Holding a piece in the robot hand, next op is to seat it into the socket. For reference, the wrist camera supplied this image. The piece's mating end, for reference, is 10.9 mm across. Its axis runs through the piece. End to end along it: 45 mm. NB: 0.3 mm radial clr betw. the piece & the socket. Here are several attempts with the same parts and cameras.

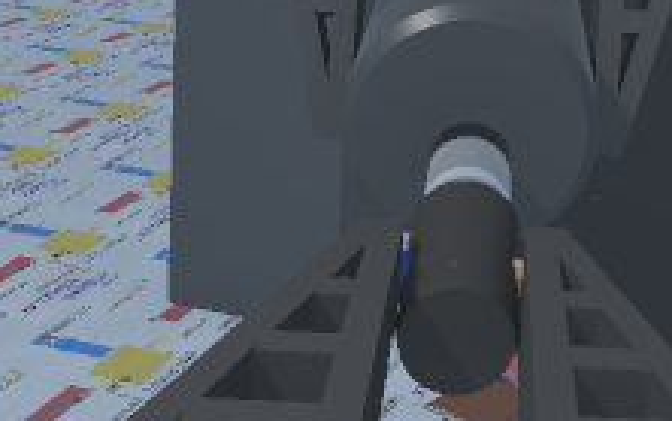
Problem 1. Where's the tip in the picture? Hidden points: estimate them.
(469, 168)

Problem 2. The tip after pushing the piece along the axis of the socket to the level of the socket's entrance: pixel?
(469, 162)

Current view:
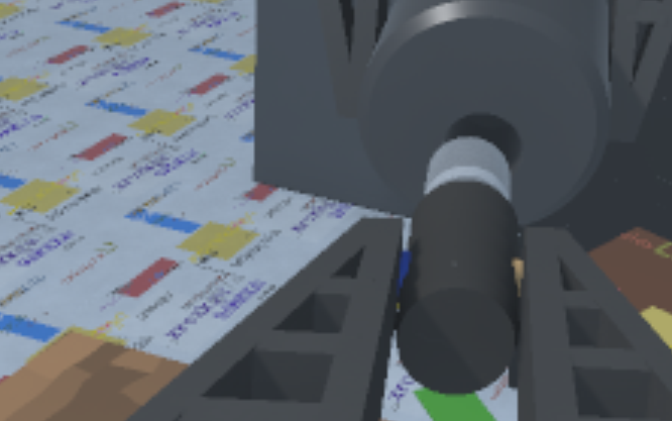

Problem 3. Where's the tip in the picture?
(469, 168)

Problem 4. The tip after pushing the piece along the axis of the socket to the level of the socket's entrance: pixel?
(474, 142)

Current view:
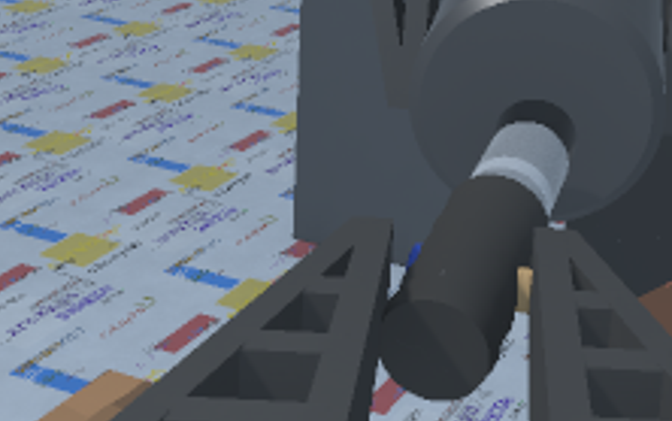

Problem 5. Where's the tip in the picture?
(532, 151)

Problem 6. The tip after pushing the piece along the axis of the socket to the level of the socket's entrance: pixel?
(535, 137)

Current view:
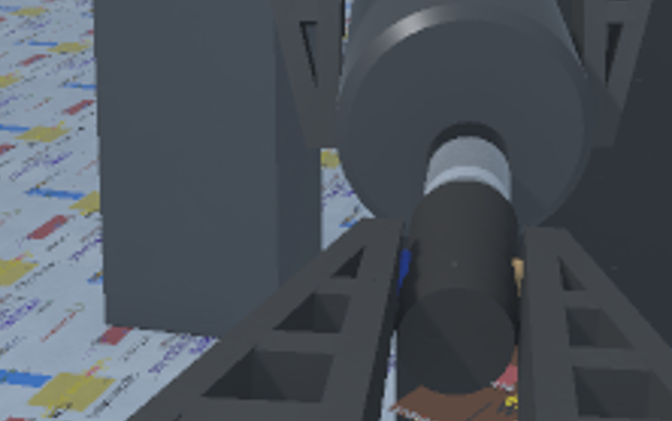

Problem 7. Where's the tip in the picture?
(469, 168)

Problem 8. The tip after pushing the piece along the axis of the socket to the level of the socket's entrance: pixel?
(468, 161)

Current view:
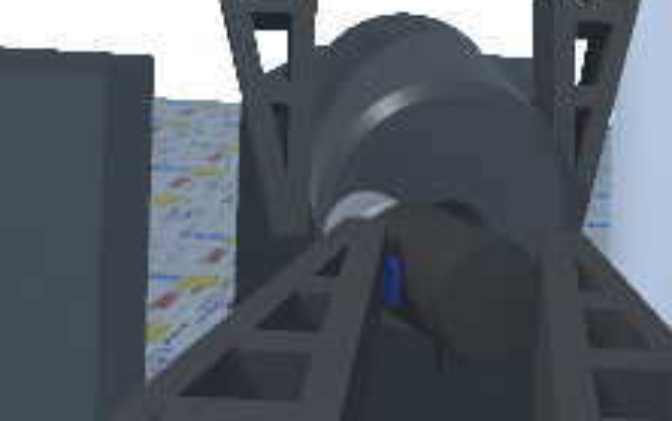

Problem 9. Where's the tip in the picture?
(358, 230)

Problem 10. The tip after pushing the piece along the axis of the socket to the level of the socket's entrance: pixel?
(357, 227)

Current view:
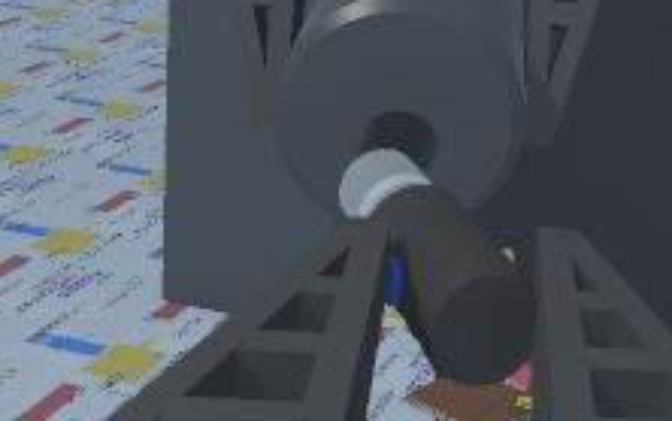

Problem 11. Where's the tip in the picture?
(375, 182)

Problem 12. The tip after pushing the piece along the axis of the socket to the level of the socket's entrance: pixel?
(382, 151)

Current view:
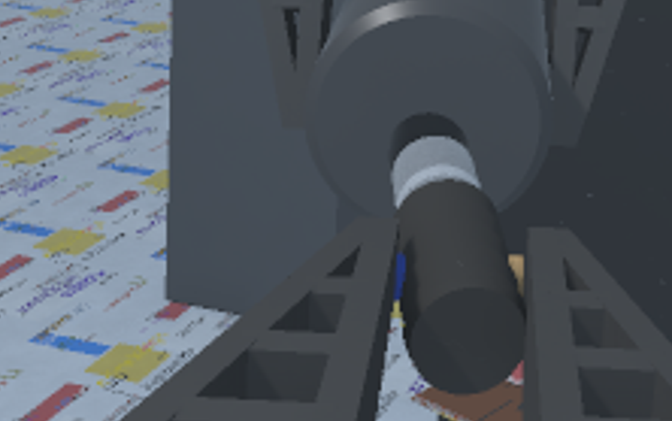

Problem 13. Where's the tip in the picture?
(432, 167)

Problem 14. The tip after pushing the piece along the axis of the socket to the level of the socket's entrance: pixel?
(436, 136)

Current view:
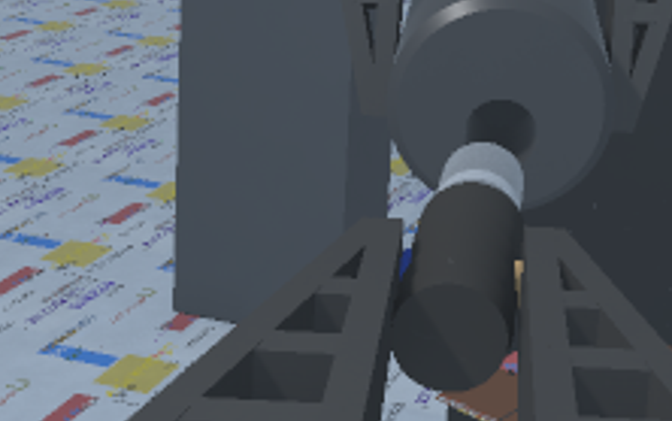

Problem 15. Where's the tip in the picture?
(484, 174)

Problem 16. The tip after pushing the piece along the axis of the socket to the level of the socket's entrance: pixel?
(487, 109)
